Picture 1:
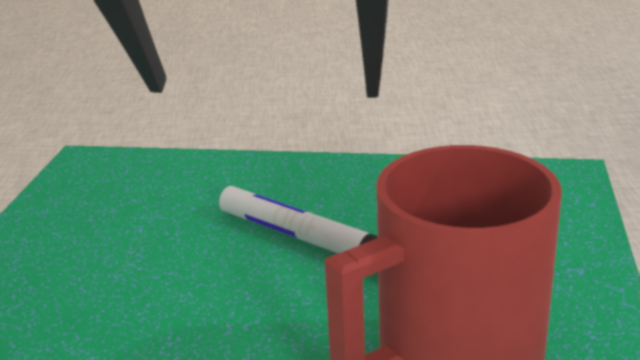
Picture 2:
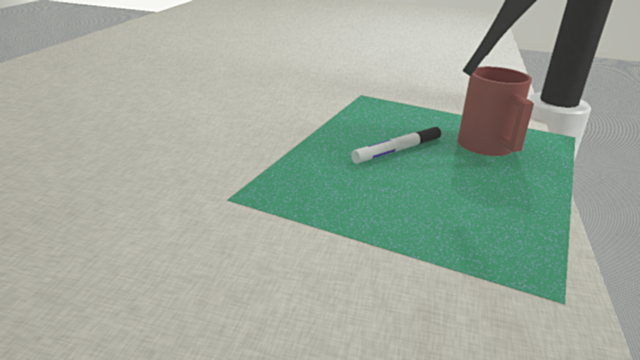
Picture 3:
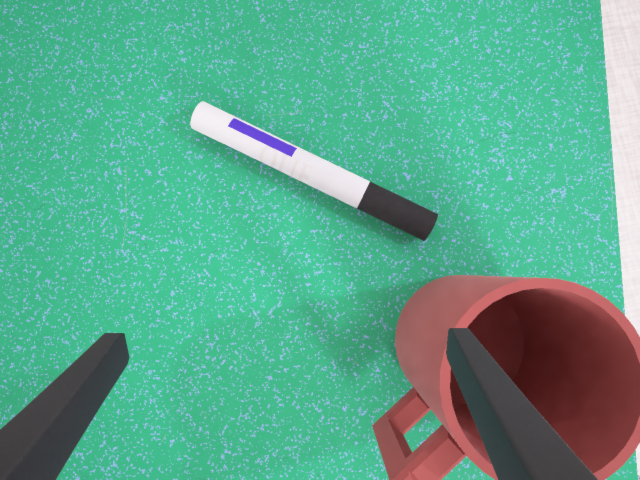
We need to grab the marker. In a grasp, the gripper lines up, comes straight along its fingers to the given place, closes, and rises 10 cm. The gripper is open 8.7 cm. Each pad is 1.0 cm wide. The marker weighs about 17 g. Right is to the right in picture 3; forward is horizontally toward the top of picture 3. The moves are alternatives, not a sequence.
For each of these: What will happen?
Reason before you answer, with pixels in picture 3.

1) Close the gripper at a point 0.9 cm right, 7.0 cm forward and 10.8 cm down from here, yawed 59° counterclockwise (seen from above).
Open fingertips: (280, 245) and (362, 103)
Their height above the table: 1.5 cm
Way in: clear.
The fingers overlap it by 0.3 cm from their tips.
They meet a corner or a slope.
That's too steep for friction to hold.
Answer: It slips out of the fingers as they lift.

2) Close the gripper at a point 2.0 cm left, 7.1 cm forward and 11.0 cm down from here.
Open fingertips: (184, 174) and (348, 171)
Their height above the table: 1.4 cm
Way in: a finger hits the marker at (349, 179).
Answer: A finger hits the marker on the way in.
